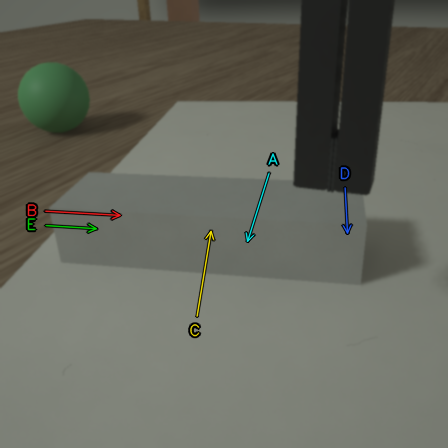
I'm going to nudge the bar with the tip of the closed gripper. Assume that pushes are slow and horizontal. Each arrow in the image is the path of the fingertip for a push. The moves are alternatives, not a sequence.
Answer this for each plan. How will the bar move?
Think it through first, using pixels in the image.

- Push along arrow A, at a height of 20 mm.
Center of mass: (210, 222)
Path: (269, 173) to (247, 241)
Looking along the push, its line passes 22 mm left of the center of mass.
Pushing on the left turns it clockwise.
Answer: It slides, and turns clockwise by about 40° (seen from above).

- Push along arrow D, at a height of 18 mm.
Center of mass: (210, 222)
Path: (345, 187) to (347, 233)
Looking along the push, its line passes 63 mm left of the center of mass.
Pushing on the left turns it clockwise.
Answer: It slides, and turns clockwise by about 20° (seen from above).
